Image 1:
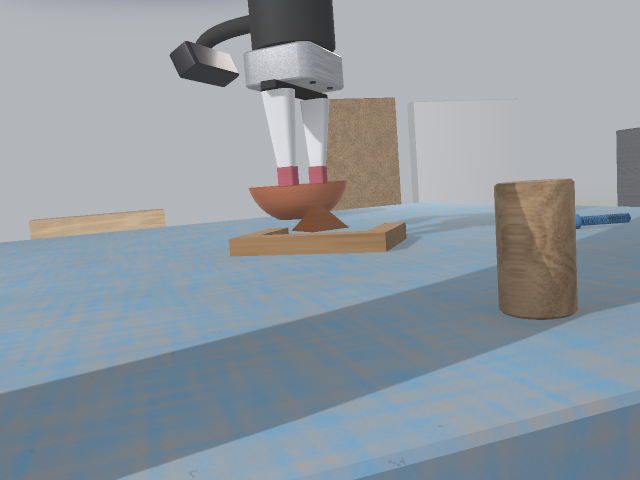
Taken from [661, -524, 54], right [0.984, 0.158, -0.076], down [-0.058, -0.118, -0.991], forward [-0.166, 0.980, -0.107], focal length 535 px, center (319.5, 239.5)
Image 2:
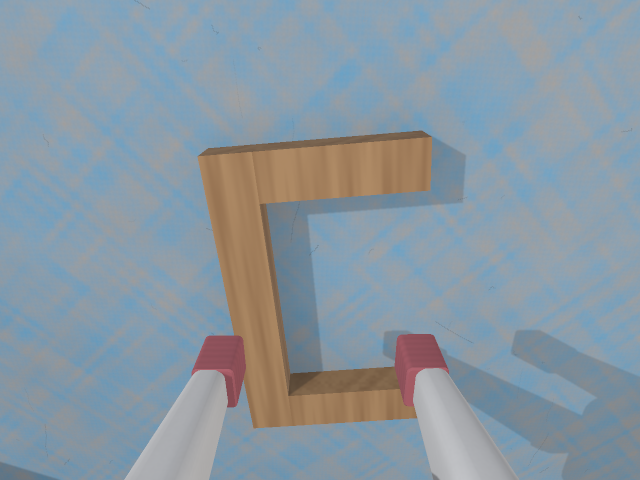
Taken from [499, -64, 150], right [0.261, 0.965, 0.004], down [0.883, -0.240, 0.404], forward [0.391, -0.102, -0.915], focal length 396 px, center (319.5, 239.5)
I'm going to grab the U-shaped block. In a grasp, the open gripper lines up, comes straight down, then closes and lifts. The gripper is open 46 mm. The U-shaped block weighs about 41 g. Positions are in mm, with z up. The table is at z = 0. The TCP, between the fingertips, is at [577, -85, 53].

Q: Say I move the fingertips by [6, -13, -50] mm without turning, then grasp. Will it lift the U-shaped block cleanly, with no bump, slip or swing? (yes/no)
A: no
